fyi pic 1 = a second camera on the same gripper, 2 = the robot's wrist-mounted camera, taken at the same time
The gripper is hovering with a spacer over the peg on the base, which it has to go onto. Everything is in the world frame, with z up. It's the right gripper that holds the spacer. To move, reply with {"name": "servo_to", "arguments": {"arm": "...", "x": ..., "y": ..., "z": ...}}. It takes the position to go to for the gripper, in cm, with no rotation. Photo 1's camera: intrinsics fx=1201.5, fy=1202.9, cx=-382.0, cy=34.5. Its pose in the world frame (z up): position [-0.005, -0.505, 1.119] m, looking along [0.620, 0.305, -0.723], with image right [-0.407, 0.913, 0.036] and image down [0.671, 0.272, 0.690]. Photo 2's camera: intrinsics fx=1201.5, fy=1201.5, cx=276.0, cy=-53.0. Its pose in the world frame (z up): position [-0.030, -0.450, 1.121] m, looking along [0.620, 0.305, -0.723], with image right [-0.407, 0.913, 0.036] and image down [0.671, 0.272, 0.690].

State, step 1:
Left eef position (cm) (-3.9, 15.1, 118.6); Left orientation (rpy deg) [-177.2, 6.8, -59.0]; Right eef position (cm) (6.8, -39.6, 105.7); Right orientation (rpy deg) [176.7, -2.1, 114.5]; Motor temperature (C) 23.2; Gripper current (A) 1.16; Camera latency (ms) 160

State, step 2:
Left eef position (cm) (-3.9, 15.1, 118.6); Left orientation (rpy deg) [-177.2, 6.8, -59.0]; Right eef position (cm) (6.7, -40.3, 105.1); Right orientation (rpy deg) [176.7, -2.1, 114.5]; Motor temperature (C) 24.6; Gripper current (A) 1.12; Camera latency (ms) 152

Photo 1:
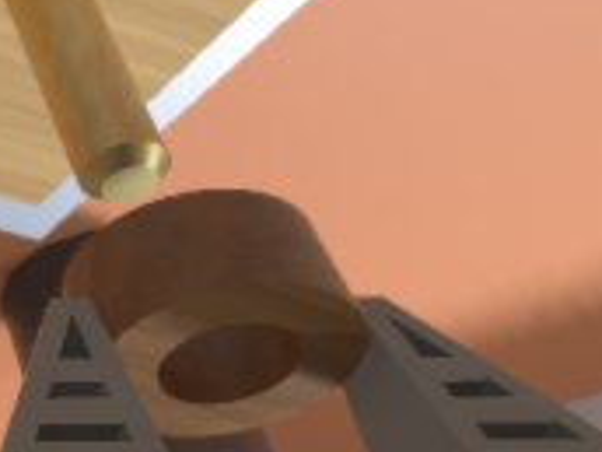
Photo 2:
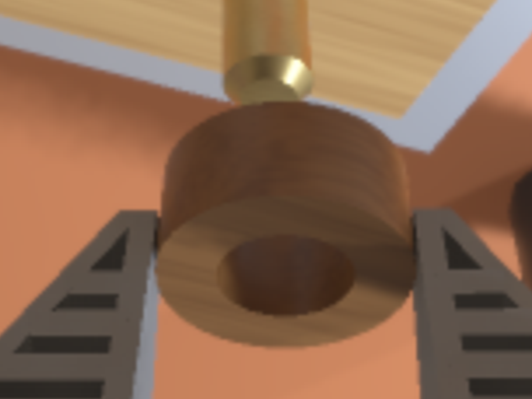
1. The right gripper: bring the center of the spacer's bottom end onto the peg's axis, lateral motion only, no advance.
{"name": "servo_to", "arguments": {"arm": "right", "x": 6.9, "y": -40.4, "z": 105.1}}
